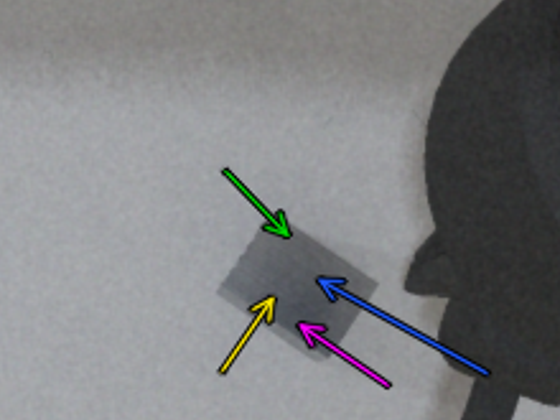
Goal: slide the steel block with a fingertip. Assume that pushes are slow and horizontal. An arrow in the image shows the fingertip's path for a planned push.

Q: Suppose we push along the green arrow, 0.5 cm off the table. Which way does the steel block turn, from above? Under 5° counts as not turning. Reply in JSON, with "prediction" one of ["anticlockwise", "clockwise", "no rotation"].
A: {"prediction": "clockwise"}
